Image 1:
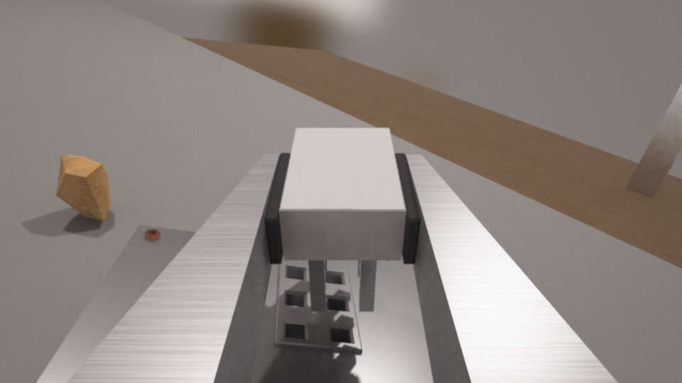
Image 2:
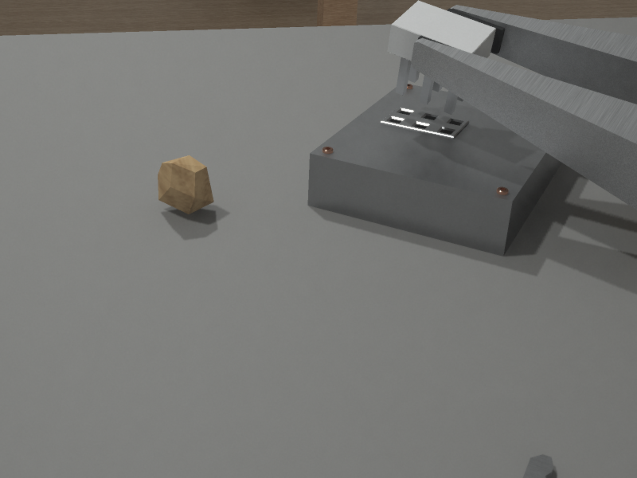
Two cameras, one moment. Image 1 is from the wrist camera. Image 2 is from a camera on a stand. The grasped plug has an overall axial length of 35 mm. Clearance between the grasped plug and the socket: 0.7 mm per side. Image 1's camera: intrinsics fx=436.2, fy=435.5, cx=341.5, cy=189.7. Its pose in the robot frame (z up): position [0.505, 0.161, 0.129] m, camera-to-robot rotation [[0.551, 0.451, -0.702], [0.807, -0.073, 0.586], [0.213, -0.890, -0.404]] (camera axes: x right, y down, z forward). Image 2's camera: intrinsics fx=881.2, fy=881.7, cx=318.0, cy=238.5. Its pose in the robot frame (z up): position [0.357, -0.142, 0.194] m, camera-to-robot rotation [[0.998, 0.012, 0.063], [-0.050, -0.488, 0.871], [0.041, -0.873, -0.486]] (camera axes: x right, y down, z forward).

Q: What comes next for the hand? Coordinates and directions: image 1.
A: Tilt the grasped plug's top 11° to the right and 11° further from the camera, pivoting on its lower end. Twist it 4° anticlockwise, as seen from its top. Shift the grasped plug 5 mm to the left and 1 mm nearer to the camera. Then slide it straight in.
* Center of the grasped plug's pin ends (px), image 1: (342, 272)
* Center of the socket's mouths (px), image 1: (316, 300)
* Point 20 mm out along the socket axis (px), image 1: (331, 241)
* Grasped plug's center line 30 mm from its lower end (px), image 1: (342, 180)
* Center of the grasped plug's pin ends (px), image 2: (430, 95)
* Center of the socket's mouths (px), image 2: (425, 120)
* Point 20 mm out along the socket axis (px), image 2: (429, 77)
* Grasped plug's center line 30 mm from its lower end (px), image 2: (442, 36)
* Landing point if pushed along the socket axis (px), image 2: (428, 117)
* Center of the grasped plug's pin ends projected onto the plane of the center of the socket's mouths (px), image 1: (334, 301)
